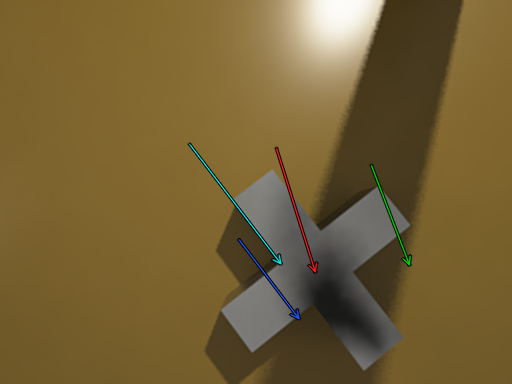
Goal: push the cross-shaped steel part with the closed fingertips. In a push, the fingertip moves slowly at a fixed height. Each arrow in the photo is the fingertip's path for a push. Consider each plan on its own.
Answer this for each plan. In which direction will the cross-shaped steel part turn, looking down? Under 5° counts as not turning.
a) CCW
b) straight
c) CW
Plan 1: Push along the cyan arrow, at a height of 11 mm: a
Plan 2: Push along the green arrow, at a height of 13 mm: c
